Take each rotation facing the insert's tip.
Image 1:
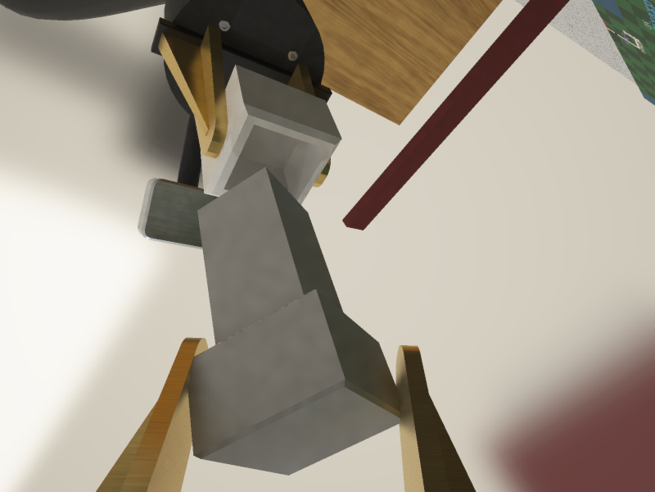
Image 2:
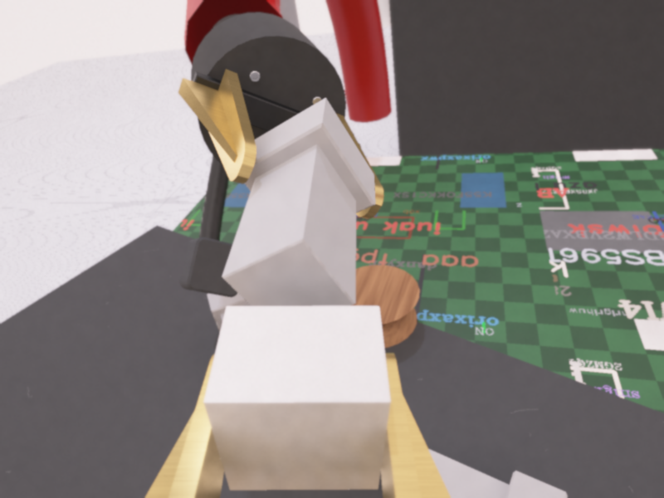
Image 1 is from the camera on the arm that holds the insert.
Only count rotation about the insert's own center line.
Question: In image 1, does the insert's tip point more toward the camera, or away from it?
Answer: Away

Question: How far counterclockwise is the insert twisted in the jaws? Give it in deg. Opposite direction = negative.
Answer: -30
